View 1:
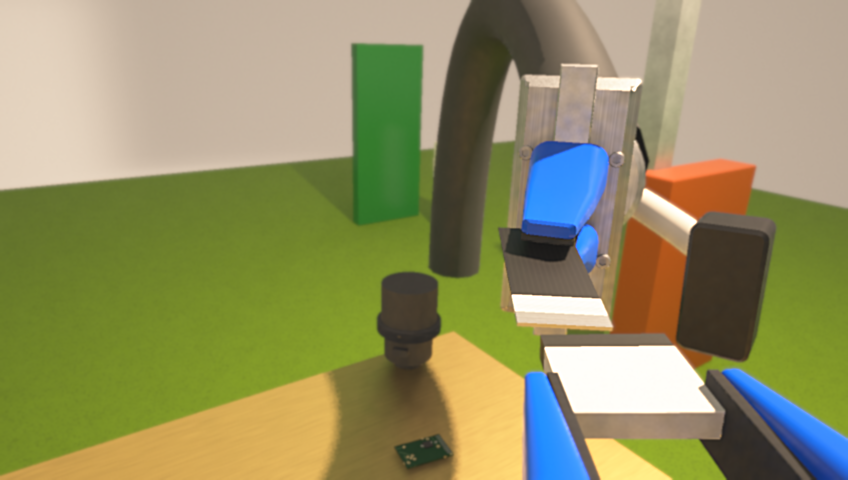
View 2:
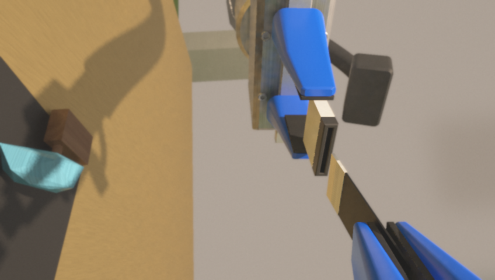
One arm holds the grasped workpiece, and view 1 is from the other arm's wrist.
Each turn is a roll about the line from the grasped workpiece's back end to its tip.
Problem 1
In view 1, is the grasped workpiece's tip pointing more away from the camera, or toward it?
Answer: toward
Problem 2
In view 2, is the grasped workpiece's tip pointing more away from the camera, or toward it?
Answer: away
